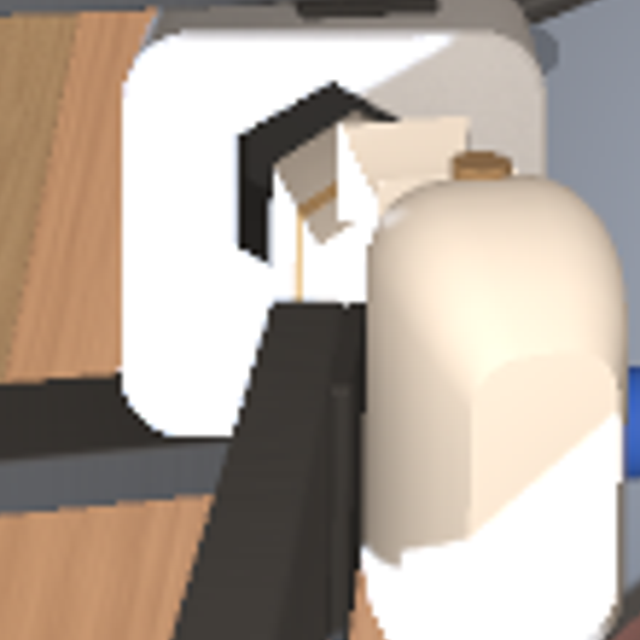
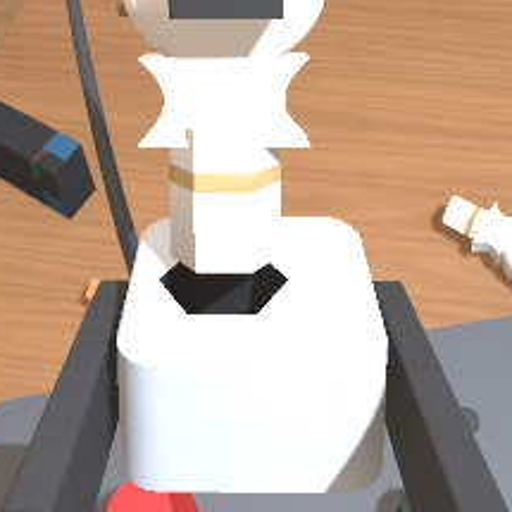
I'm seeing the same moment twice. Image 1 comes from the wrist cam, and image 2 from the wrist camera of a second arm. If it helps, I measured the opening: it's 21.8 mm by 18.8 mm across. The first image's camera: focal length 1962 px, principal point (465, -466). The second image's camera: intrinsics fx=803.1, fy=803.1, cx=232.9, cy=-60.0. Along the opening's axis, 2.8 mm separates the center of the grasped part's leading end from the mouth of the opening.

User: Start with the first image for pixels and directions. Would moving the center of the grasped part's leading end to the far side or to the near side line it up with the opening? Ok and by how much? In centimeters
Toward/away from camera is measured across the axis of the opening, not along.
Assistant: 0.03 cm to the near side
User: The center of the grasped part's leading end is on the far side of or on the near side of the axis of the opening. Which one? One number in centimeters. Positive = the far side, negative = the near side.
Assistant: 0.03
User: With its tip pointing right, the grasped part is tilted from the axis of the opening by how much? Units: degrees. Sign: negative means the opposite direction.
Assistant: -13
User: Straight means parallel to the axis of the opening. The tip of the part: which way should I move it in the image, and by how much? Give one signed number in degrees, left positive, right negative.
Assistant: -13°
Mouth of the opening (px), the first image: (330, 190)
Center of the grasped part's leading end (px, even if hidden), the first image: (352, 203)
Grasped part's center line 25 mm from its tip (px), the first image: (418, 305)
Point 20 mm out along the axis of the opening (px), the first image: (326, 270)
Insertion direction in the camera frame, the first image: [-0.05, -0.02, 1.00]
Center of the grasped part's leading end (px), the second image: (225, 257)
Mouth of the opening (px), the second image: (223, 279)
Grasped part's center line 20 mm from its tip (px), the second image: (224, 136)
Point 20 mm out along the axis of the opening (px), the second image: (222, 166)
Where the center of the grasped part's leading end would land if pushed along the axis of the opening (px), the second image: (225, 272)
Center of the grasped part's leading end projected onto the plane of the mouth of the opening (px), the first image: (352, 193)
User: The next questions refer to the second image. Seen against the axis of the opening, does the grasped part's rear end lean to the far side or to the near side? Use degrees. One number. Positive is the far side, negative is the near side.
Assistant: 13
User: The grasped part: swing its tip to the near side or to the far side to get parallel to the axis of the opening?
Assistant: Far side
